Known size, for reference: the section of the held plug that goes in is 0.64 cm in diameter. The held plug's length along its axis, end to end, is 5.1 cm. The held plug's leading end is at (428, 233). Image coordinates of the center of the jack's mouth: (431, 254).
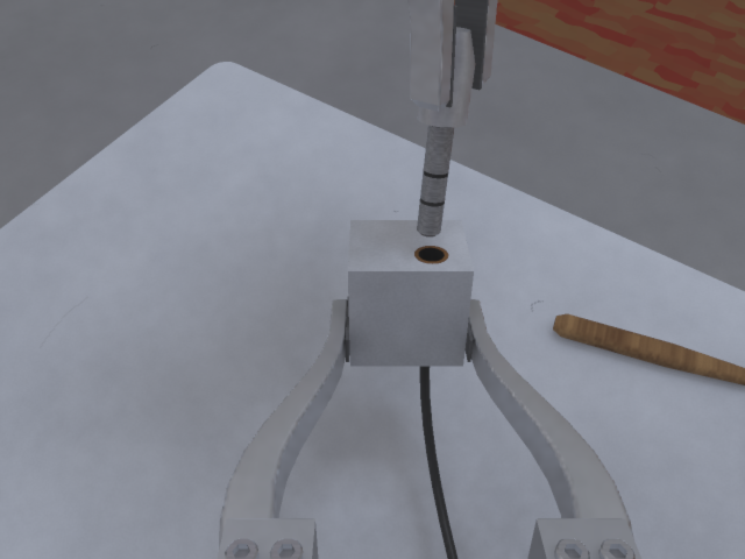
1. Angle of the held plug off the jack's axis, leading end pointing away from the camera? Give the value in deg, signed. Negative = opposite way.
-5
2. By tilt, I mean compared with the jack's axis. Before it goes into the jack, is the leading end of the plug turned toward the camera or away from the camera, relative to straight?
toward
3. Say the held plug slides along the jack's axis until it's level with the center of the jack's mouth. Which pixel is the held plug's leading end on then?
(426, 257)
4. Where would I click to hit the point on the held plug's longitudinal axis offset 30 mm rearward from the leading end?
(442, 120)
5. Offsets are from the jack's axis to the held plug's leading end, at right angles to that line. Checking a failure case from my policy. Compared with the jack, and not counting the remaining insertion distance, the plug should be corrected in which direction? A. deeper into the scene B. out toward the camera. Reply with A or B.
A
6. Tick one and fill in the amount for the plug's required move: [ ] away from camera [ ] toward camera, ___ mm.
Away from camera, 1.8 mm
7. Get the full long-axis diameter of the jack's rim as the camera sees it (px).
26 px
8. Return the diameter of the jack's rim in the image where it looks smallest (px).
14 px
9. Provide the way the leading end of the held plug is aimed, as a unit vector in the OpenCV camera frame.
[-0.06, 0.86, 0.50]
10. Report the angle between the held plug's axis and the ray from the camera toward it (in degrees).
65°
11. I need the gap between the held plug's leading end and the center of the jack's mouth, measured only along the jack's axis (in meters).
0.0077 m
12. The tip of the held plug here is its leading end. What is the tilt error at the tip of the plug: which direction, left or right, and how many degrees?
Left, 3°
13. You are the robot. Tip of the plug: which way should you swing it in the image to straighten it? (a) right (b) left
a
